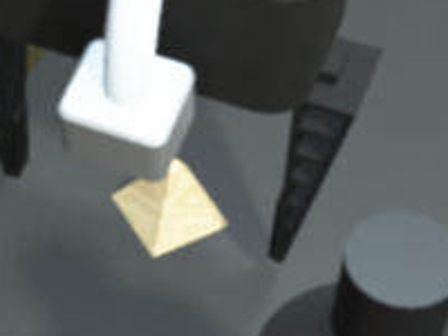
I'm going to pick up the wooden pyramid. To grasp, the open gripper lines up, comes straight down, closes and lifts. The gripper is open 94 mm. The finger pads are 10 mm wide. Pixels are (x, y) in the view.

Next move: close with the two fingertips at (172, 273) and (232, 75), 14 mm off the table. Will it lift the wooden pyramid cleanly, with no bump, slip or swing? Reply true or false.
false
